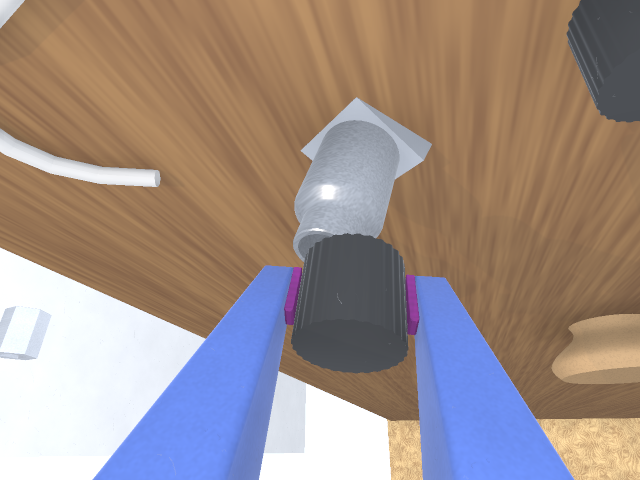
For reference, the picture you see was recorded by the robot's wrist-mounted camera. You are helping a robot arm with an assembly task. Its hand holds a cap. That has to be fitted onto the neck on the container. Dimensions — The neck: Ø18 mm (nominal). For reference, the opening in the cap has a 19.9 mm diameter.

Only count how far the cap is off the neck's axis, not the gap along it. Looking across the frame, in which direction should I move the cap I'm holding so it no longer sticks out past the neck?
To the left.
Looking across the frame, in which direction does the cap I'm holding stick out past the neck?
To the right.
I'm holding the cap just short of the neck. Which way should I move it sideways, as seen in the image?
Left.
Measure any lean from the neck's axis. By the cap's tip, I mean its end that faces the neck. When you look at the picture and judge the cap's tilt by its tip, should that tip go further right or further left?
The tip should go further right.
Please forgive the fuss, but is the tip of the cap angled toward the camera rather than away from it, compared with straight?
No
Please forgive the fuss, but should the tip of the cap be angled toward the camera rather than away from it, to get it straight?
Yes
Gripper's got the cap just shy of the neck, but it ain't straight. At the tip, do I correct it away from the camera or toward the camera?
Toward
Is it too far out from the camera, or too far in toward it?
Too far in toward the camera, 1.5 mm.
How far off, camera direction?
1.5 mm too close to the camera.
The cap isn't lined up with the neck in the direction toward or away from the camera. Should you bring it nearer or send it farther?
Farther
